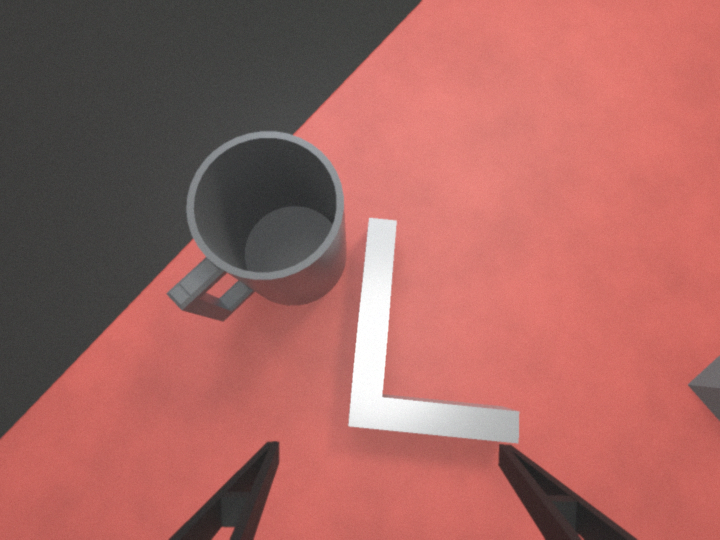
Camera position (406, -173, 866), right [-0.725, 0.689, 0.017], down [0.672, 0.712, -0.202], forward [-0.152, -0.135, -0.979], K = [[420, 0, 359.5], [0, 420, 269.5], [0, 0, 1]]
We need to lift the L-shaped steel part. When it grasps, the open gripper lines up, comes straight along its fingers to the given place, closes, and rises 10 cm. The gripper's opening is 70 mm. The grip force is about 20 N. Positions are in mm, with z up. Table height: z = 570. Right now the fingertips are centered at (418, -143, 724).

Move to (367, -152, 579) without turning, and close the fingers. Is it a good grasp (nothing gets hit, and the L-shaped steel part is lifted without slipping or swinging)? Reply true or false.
false

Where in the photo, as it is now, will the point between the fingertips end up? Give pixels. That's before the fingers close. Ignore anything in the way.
(414, 339)
